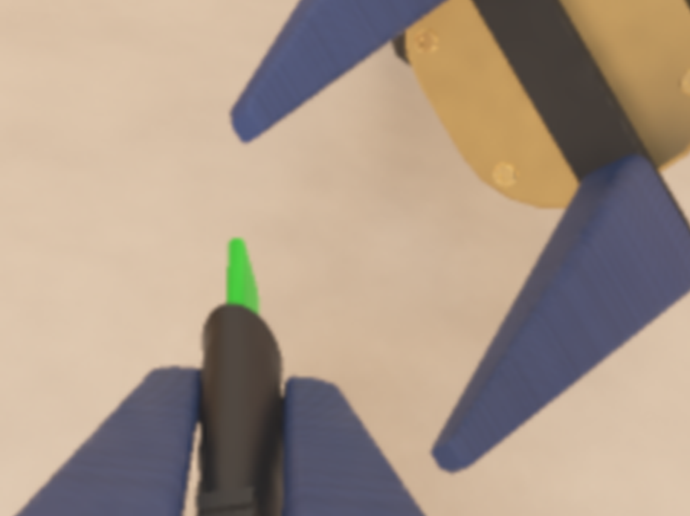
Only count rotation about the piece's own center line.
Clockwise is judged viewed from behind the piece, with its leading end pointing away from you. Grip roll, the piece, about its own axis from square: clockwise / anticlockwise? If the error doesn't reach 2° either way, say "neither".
Anticlockwise

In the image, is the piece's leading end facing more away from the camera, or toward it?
Away

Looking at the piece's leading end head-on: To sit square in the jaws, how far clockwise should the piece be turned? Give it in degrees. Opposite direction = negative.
-16

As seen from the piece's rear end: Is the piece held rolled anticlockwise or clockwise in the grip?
Anticlockwise

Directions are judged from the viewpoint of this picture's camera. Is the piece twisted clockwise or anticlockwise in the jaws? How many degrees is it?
Anticlockwise, 16°
